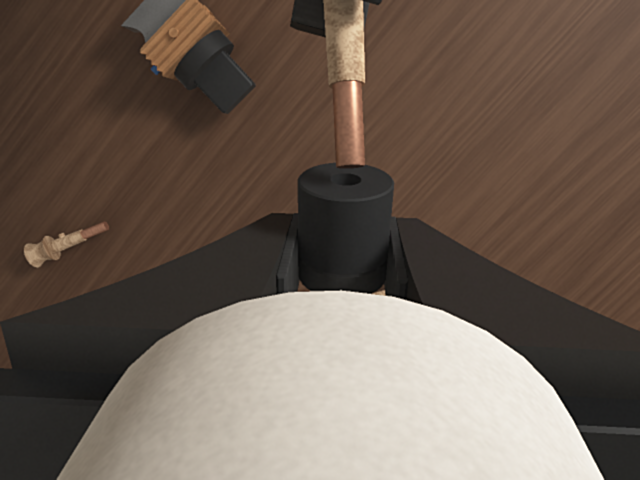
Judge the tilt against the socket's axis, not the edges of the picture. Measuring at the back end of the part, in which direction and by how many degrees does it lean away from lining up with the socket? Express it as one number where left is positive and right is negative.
+5°
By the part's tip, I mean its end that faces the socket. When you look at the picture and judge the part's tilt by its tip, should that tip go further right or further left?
The tip should go further left.
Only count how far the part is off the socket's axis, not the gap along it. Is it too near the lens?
Yes
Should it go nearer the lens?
No
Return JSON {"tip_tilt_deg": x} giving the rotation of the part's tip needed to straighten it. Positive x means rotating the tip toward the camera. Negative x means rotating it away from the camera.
{"tip_tilt_deg": -29}
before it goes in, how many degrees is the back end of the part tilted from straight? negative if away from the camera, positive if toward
-29°
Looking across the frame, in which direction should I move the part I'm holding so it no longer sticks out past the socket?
To the left.
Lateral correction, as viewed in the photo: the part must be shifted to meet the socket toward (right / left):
Left
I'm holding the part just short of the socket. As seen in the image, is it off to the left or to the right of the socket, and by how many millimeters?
To the right, 0.8 mm
